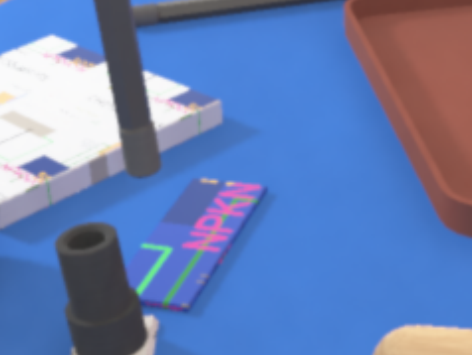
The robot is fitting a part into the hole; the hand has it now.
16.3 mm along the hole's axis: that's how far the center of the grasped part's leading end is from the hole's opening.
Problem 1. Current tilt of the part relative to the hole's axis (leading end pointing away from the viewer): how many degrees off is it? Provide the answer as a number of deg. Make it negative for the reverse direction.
-2
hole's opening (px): (85, 237)
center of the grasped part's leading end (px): (144, 171)
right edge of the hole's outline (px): (104, 233)
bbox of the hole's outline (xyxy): [66, 227, 104, 247]
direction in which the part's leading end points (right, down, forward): [0.16, 0.90, 0.41]
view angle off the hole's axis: 61°
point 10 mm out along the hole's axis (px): (78, 207)
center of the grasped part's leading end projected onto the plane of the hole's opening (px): (155, 221)
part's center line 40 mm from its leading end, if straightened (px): (116, 39)
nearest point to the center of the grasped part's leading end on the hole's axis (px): (73, 187)
